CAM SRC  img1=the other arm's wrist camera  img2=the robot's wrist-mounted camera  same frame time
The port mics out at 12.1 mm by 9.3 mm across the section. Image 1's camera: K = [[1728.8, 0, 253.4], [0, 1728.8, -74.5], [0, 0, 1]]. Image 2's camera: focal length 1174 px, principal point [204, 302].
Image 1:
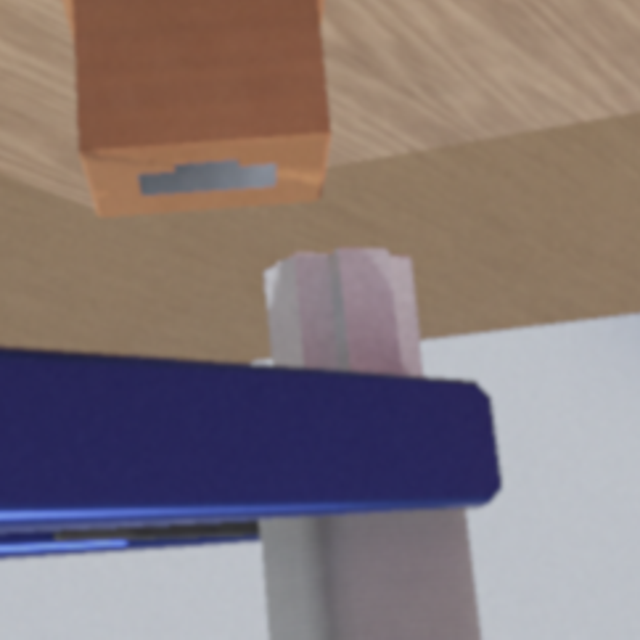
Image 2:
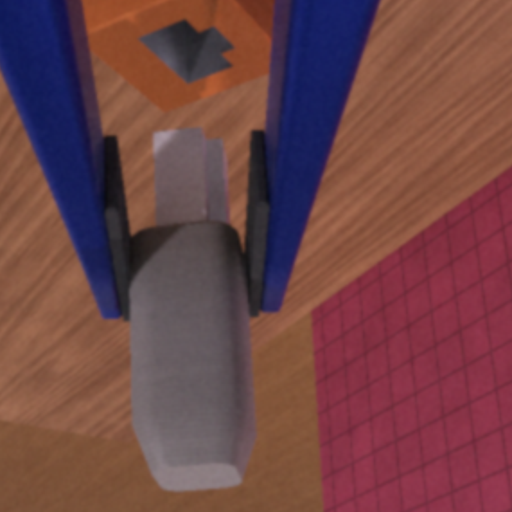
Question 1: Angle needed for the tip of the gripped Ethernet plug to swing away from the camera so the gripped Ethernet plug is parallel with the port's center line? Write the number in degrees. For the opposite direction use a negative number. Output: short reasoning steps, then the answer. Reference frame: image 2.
If it were straight, the gripped Ethernet plug would be seen about 59° from end-on
It's seen about 59° from end-on
Its tail end leans 59 - 59 = 0°
Final answer: 0
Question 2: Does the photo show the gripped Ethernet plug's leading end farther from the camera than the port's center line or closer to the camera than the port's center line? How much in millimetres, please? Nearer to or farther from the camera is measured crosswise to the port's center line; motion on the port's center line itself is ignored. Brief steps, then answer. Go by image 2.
Image 2: tip at [184, 150], port at [186, 52]
Image 1: tip at [337, 262], port at [207, 180]
Let g be the gap along the axis, d the offset away from image 2's camera, and s the offset to the right in image 2
s ≈ -0.8 mm
In image 2 it looks 13.1 mm out along the axis: 0.81 g + 0.59 d = 13.1
In image 1 it looks 11.2 mm across the axis (right is positive): 0.86 d + 0.51 s = 11.2
Solving: g = 6.3 mm, d = 13.5 mm
Final answer: Farther, 13.5 mm
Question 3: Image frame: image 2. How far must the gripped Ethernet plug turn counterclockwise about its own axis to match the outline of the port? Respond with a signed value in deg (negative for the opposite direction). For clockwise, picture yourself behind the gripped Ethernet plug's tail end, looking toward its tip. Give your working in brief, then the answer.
Across its tip, its midline runs from [153, 154] to [216, 147]
Matched to the port, that would run from [157, 160] to [212, 140]
So it's rolled about 23° clockwise
Final answer: 23
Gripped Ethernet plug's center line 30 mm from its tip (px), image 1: [371, 614]
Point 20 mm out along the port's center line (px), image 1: [223, 411]
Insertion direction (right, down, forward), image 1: [-0.08, -0.91, 0.41]
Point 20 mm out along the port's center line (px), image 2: [192, 188]
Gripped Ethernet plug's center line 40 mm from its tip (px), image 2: [195, 429]
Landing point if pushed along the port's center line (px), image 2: [183, 110]
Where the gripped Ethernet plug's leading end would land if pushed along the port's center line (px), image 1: [330, 193]
